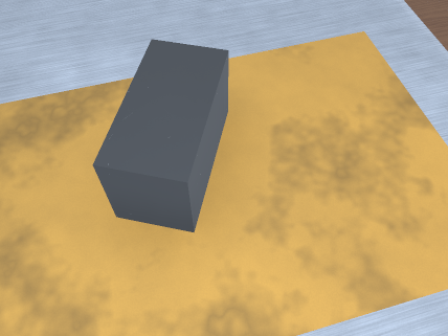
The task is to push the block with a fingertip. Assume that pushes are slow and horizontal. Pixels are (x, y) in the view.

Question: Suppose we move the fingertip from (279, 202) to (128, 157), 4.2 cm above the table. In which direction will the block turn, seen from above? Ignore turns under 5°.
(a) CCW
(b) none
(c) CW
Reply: c
